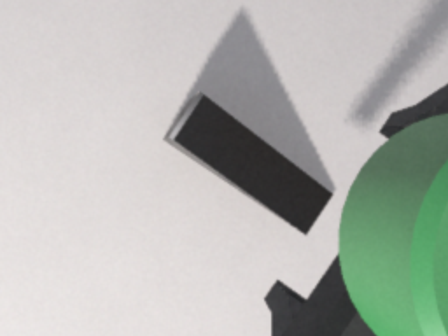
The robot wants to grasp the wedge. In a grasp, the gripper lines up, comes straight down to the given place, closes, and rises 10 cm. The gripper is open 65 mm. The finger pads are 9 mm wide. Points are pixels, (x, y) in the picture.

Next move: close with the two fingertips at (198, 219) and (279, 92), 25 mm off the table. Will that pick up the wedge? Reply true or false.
true
